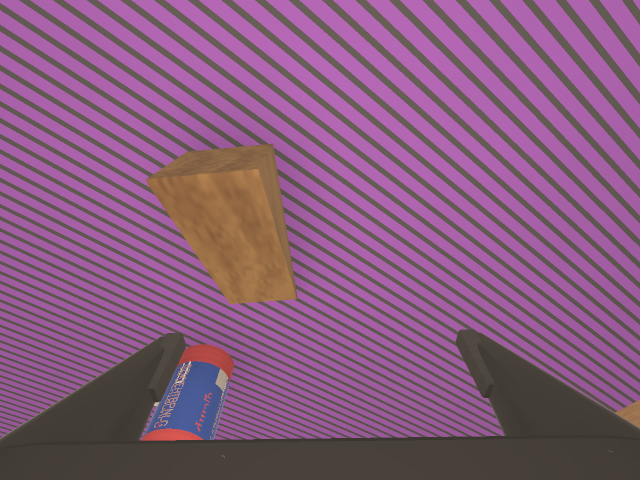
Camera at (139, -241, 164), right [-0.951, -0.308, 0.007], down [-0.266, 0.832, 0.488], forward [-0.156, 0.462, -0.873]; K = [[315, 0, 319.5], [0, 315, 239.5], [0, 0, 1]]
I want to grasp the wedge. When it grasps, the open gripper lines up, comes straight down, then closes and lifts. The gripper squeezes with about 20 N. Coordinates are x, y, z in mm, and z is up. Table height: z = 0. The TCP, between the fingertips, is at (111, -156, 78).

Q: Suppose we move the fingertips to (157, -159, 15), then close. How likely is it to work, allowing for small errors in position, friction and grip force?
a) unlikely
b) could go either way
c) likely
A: c

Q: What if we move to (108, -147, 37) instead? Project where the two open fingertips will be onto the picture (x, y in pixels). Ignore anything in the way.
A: (218, 290) and (421, 287)

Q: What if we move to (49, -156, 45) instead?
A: (336, 315) and (541, 313)

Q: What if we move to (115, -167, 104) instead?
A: (139, 378) and (498, 373)

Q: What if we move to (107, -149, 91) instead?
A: (181, 381) and (470, 378)

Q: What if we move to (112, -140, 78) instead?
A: (178, 364) and (434, 361)

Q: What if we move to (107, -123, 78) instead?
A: (185, 394) and (424, 391)

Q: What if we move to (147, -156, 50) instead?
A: (124, 272) and (358, 269)

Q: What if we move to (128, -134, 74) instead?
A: (141, 358) and (388, 355)
